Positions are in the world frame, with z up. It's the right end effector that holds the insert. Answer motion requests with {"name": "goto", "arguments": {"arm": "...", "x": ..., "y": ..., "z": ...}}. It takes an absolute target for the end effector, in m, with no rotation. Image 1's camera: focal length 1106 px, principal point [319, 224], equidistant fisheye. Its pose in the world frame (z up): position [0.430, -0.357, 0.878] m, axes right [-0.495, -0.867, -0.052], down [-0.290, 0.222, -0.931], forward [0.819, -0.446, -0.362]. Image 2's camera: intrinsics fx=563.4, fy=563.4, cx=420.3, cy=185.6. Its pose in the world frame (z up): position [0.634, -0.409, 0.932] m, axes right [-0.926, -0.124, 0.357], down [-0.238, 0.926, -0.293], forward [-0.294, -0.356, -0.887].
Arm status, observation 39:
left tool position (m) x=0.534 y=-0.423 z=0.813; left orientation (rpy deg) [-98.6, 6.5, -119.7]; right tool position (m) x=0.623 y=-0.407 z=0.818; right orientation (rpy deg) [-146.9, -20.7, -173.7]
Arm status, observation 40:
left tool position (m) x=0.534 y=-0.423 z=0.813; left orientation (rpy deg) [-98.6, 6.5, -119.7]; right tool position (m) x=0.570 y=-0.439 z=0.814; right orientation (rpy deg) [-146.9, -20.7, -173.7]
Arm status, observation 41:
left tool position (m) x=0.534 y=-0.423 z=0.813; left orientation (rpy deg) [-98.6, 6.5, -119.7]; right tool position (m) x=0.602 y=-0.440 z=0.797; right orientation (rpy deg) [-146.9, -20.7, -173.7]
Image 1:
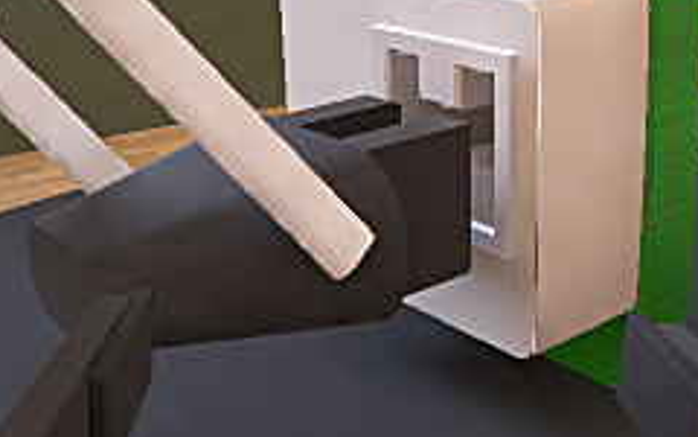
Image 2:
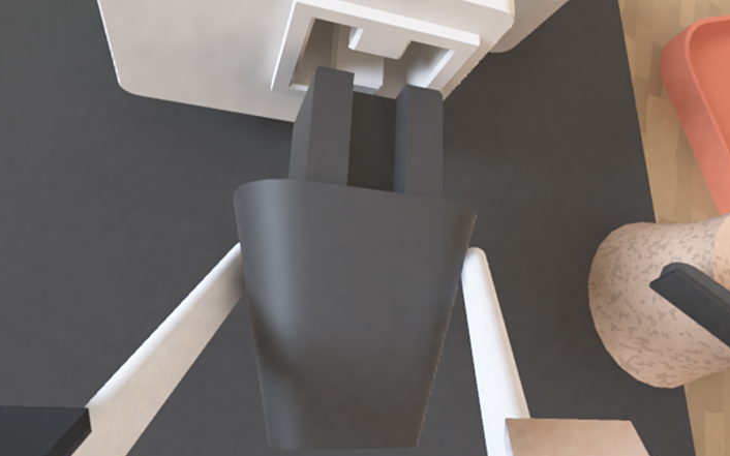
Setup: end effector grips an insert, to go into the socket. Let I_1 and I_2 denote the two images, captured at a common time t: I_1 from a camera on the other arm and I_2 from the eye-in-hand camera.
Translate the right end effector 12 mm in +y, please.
{"name": "goto", "arguments": {"arm": "right", "x": 0.602, "y": -0.428, "z": 0.797}}
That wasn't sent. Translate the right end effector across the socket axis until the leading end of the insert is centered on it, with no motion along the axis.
{"name": "goto", "arguments": {"arm": "right", "x": 0.604, "y": -0.440, "z": 0.804}}
